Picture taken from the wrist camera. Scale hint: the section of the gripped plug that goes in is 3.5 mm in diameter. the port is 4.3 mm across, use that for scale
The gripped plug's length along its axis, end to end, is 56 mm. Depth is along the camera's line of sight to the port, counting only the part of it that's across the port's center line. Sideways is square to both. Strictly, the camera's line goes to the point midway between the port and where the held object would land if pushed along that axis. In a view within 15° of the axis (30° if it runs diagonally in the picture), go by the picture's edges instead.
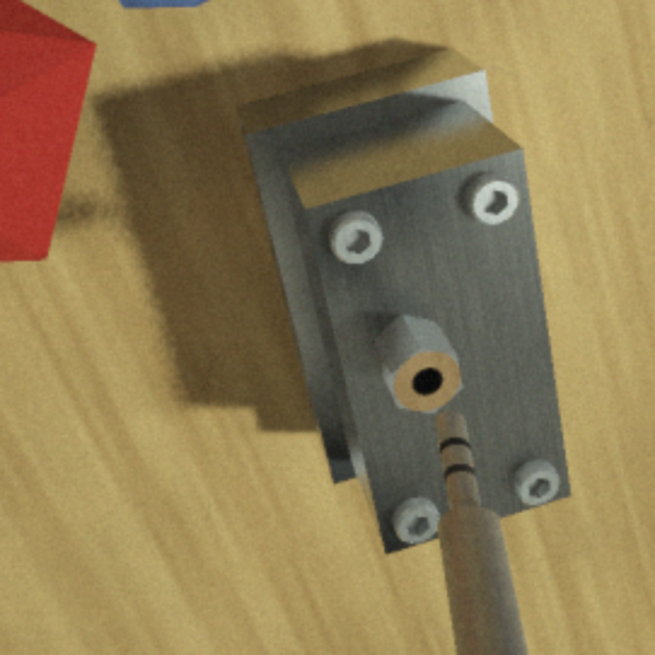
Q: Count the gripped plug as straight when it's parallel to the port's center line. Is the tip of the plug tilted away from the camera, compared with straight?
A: No
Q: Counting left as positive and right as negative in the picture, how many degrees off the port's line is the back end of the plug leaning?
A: 16°
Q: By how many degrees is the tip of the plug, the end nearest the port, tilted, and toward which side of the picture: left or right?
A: 16° to the right
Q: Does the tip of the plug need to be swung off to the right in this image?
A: No.
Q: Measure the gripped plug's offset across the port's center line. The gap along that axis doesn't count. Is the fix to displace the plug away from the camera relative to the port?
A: Yes
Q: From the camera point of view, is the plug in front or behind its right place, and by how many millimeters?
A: In front, 0.8 mm
